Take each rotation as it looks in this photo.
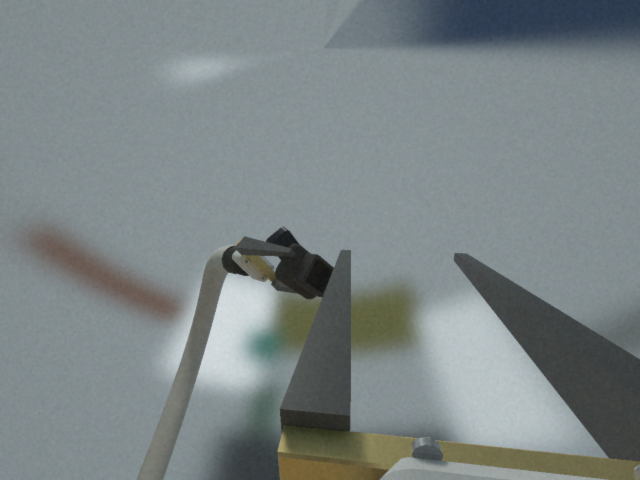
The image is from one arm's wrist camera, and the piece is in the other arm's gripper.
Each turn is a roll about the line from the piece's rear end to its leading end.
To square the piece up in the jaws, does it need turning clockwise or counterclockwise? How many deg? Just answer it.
clockwise, 11°
